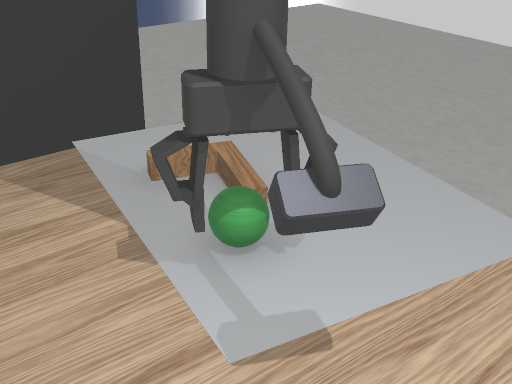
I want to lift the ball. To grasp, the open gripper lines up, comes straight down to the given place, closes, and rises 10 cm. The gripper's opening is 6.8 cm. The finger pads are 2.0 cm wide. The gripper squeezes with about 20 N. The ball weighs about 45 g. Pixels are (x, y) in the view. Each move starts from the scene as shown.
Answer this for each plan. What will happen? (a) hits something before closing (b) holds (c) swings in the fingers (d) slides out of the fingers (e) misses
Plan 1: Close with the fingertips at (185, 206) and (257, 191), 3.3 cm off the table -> d
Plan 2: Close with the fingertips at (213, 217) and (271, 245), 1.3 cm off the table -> b
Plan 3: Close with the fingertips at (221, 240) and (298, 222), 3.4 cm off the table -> e
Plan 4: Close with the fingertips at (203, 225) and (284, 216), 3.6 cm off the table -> d
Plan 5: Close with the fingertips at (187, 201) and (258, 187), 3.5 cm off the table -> d
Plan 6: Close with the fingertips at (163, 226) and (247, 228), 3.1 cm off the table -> a
